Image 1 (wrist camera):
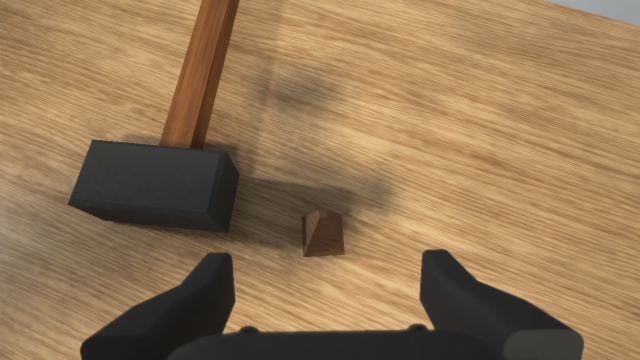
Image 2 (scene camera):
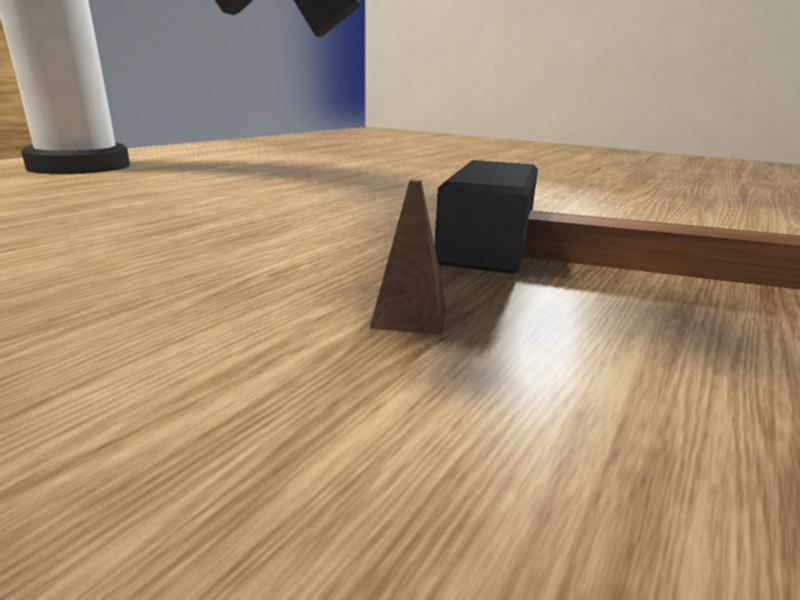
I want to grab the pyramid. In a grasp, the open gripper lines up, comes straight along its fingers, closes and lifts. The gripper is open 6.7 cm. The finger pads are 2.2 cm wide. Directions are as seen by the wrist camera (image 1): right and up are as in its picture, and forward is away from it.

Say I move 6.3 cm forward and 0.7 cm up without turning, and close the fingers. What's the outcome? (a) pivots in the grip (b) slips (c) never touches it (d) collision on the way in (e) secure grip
c

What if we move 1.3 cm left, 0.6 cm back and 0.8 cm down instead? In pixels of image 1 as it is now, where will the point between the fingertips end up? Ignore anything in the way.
(289, 307)

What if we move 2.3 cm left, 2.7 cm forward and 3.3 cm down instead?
(274, 337)

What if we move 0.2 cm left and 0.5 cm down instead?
(322, 293)

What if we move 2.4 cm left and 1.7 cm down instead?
(260, 325)

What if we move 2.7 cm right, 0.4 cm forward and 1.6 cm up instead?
(399, 232)

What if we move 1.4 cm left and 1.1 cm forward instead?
(290, 270)

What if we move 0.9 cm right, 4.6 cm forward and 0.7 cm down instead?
(343, 266)

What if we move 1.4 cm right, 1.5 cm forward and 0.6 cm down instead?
(360, 282)
